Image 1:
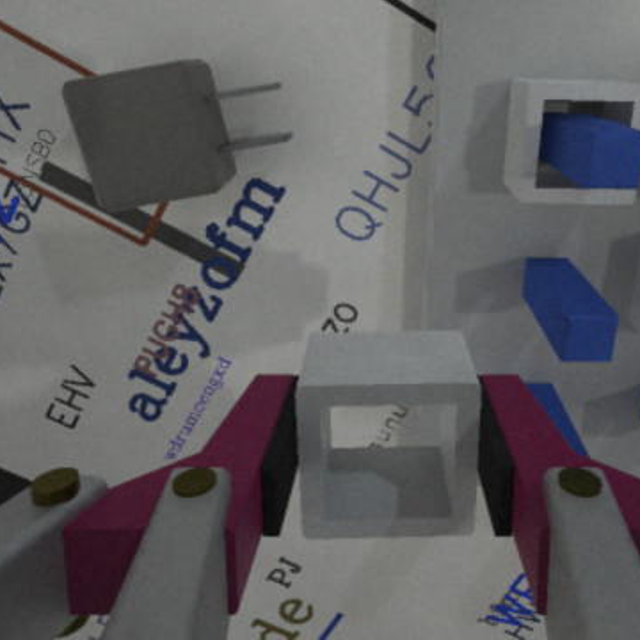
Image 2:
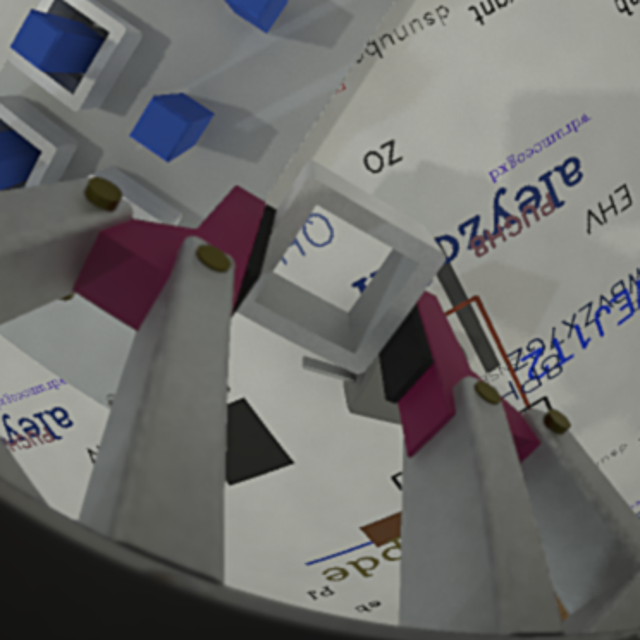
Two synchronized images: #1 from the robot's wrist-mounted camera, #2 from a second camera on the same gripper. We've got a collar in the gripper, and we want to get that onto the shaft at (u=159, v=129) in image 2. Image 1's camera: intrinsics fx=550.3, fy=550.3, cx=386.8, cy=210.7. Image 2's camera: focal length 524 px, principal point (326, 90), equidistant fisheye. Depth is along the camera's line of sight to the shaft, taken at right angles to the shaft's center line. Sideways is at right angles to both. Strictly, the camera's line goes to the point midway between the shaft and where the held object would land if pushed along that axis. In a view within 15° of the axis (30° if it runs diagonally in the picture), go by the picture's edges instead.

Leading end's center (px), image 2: (332, 250)
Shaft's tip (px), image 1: (590, 340)
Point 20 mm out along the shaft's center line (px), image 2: (133, 139)
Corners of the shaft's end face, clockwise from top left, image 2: (153, 100), (187, 123), (166, 158), (132, 135)
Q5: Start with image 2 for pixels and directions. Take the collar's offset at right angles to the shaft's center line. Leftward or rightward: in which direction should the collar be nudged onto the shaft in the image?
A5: Leftward
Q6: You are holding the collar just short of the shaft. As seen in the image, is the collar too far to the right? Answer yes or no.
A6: Yes
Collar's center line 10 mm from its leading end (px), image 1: (387, 435)
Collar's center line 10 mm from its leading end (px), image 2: (334, 269)
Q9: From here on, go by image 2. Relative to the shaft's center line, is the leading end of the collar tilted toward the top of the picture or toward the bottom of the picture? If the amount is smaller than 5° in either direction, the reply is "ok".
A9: ok
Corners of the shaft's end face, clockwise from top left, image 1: (570, 319), (616, 320), (609, 360), (565, 360)
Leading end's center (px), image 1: (385, 399)
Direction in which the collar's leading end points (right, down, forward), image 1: [-0.03, -0.25, 0.97]
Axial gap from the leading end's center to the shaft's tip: 18.0 mm
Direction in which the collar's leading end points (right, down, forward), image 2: [-0.03, -0.04, 1.00]
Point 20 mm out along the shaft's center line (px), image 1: (632, 398)
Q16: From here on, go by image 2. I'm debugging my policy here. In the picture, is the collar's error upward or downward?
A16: Downward
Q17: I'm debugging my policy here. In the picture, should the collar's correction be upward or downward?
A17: Upward
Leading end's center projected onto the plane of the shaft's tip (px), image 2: (326, 225)
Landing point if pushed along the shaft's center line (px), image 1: (384, 346)
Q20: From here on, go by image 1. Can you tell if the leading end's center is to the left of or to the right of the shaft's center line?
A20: Left
